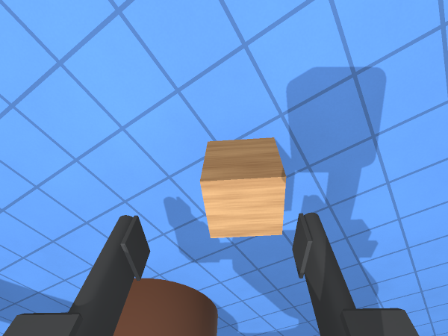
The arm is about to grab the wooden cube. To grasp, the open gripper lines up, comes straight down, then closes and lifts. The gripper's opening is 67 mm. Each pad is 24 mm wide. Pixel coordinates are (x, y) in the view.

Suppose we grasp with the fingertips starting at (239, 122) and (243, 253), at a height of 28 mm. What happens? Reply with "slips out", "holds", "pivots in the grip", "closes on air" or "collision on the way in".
holds
